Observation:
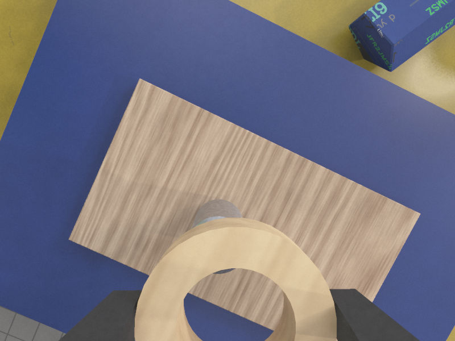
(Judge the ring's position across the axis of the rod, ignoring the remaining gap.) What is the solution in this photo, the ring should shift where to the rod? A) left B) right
A

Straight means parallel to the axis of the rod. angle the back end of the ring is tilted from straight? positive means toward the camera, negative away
+6°

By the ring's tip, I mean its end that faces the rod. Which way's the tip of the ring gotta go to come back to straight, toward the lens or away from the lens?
Toward

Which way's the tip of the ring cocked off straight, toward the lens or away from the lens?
Away

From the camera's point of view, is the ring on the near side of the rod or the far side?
The far side.
